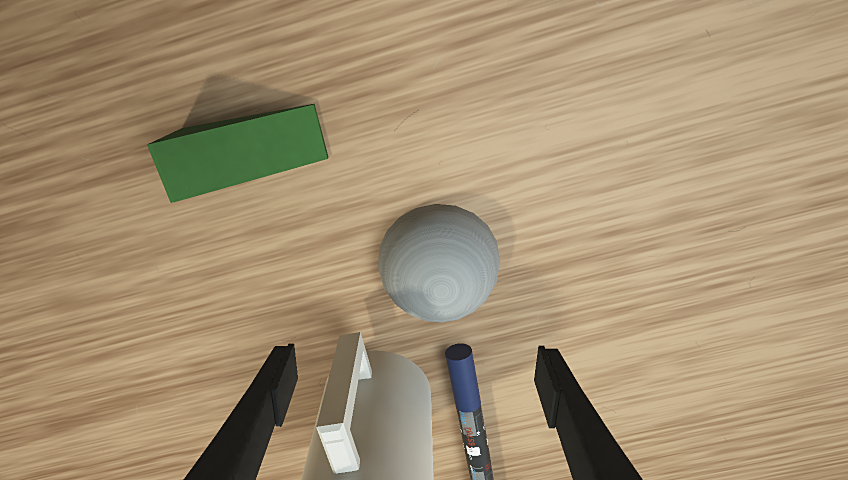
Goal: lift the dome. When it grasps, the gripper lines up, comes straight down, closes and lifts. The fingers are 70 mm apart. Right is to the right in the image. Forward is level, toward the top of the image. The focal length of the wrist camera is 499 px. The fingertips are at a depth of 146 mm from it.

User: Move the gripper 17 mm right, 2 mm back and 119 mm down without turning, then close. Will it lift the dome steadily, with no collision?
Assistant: No.

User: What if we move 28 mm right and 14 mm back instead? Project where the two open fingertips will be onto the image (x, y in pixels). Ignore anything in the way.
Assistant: [393, 397] and [623, 398]

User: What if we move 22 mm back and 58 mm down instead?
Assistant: [333, 315] and [501, 316]

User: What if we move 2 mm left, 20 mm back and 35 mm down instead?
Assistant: [319, 345] and [506, 346]
